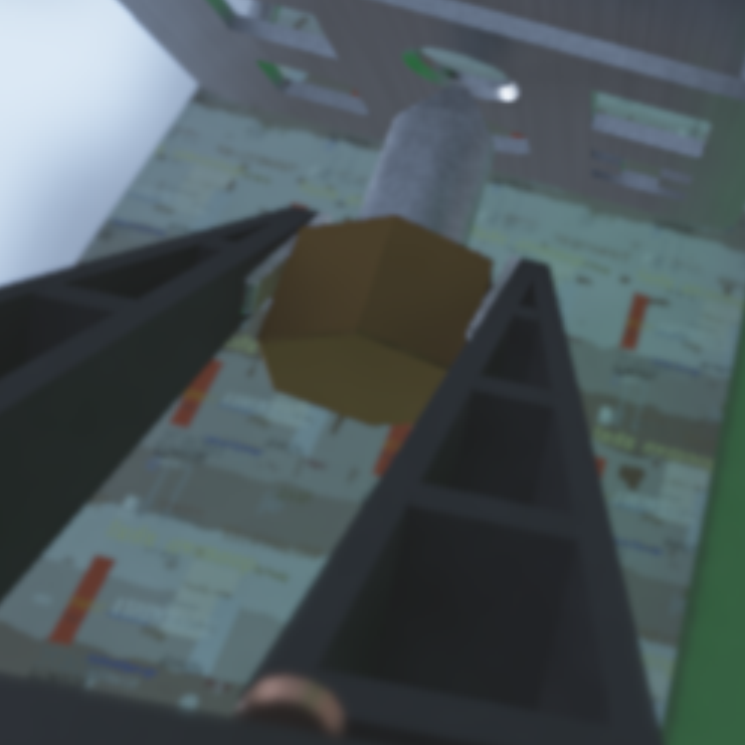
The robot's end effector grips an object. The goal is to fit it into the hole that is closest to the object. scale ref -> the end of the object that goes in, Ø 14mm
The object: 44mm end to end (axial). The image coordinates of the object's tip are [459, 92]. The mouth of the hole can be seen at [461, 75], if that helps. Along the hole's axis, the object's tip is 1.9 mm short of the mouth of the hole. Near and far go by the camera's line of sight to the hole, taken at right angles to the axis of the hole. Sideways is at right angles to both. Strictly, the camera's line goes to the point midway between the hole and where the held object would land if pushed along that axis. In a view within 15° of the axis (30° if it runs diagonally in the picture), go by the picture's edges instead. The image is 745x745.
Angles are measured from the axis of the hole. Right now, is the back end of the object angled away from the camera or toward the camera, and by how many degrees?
Toward the camera, 20.6 degrees
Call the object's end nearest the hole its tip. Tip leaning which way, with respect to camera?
Away from the camera.
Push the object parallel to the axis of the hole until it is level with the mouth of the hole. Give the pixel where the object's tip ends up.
[463, 80]
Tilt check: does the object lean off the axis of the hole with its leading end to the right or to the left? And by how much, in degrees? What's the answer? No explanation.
1.1° left
